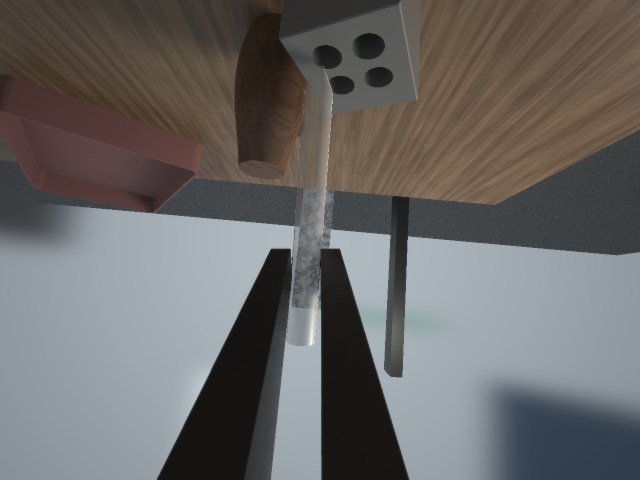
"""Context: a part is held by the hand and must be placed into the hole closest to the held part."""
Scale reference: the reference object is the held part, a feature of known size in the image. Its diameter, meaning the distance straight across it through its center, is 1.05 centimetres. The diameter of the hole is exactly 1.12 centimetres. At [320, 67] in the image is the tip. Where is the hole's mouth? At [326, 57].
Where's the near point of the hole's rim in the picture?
[328, 45]
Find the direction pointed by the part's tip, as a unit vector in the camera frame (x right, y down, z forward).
[0.07, -1.00, 0.02]
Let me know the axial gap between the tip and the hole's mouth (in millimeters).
1.9
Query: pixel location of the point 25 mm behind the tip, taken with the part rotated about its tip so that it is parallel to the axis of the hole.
[314, 128]
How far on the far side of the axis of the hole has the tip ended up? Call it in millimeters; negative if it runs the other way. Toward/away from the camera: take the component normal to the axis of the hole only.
3.0
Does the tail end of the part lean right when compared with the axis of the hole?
Yes
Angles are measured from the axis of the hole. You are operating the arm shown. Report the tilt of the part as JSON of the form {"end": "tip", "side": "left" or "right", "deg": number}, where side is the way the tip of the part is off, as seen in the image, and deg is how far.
{"end": "tip", "side": "left", "deg": 2}
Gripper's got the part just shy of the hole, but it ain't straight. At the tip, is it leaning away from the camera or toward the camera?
Toward
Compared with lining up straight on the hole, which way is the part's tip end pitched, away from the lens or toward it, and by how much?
Toward the lens, 9°
